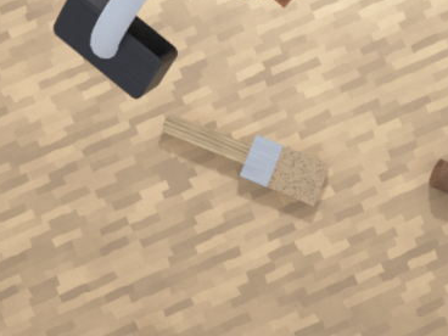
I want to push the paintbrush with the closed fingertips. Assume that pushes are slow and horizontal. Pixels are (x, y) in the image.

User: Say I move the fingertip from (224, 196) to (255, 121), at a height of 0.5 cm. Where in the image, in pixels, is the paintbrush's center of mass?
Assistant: (253, 158)

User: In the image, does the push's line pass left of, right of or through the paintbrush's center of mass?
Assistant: Left of it

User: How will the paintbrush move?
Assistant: It slides, and turns clockwise by about 25° (seen from above).
